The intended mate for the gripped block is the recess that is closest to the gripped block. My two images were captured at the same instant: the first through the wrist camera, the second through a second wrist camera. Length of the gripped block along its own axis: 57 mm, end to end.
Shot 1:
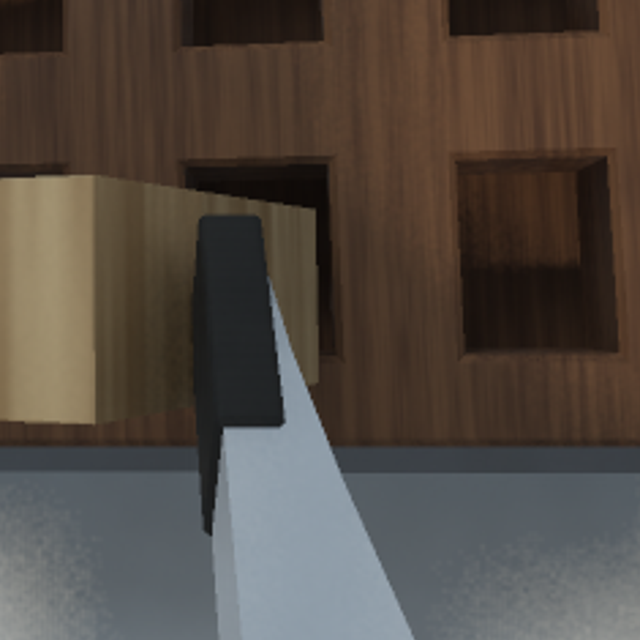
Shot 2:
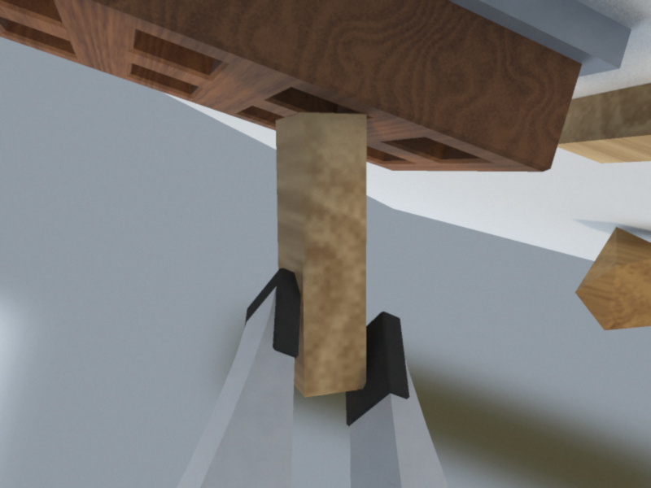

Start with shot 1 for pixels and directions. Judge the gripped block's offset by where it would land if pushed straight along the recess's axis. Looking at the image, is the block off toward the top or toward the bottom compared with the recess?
It's off toward the bottom of the image.

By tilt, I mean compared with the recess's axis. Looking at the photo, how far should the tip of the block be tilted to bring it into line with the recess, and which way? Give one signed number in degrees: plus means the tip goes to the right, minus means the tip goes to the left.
-17°

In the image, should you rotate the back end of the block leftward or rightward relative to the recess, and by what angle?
Rightward, 17°
